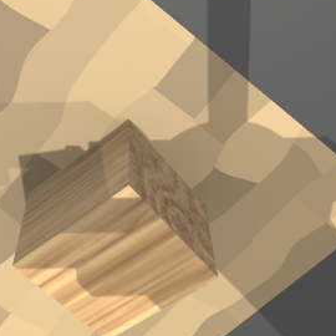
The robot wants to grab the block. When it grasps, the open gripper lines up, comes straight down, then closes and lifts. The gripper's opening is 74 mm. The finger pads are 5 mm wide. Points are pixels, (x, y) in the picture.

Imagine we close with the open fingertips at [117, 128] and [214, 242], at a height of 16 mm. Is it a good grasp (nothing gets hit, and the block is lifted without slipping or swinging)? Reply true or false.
true
